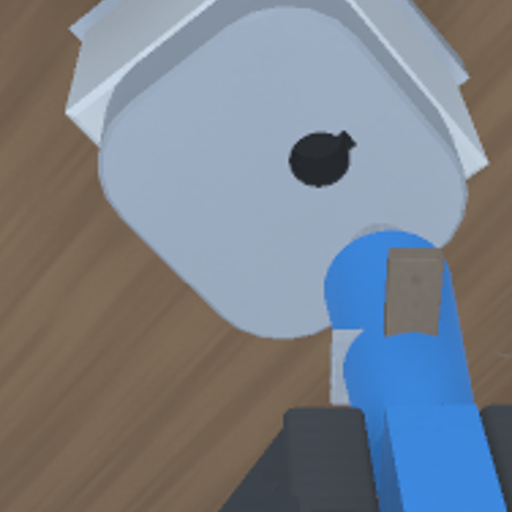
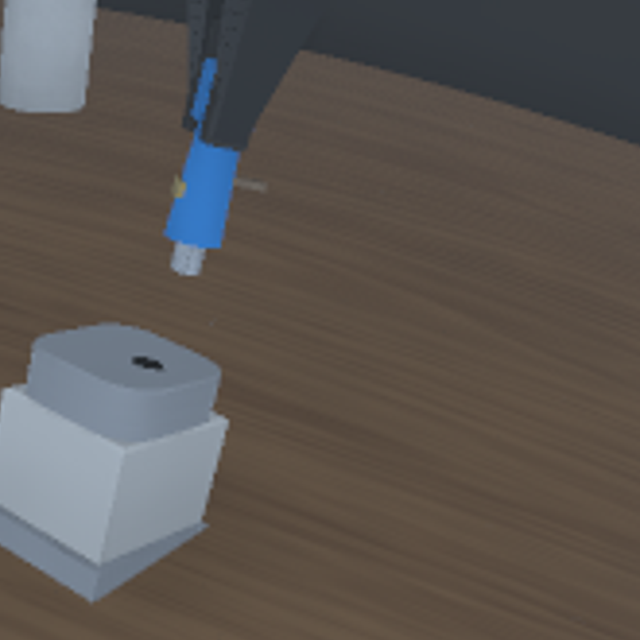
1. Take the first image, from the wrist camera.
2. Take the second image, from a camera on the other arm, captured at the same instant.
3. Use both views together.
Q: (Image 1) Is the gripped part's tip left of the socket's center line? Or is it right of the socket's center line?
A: right

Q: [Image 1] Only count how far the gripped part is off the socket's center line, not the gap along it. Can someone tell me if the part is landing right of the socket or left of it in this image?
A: It's landing right of it.

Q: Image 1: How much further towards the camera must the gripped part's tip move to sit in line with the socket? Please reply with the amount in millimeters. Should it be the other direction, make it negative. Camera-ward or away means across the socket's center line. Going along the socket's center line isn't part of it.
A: -1

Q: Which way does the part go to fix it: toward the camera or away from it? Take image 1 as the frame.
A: Away from the camera, 1 mm.

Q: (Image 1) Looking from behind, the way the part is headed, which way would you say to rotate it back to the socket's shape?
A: Counterclockwise.

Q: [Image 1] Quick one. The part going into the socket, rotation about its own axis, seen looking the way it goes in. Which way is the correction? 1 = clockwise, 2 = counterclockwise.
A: 2
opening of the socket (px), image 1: (319, 160)
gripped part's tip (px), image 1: (379, 248)
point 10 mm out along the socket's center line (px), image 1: (325, 198)
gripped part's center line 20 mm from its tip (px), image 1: (402, 359)
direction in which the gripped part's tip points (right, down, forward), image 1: [-0.05, -0.46, 0.89]
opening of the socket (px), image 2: (147, 363)
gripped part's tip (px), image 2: (184, 270)
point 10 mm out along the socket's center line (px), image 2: (156, 324)
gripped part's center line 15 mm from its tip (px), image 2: (200, 208)
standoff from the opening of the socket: 25 mm
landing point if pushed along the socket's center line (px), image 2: (160, 371)
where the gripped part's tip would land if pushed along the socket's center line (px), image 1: (357, 144)

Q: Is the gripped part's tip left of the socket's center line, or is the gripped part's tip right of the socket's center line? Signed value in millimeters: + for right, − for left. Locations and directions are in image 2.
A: 3
